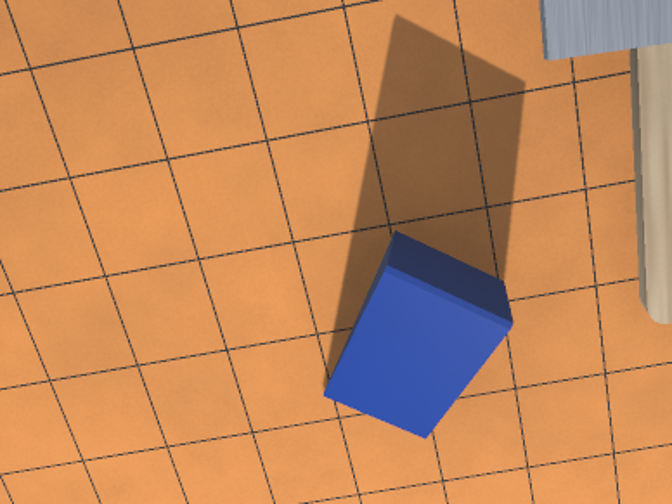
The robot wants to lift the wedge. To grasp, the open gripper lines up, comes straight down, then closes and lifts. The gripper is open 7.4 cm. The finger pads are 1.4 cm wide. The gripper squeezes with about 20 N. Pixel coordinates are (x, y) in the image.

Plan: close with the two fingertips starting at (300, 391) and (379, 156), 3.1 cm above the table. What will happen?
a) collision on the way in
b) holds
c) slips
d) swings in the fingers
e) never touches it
e
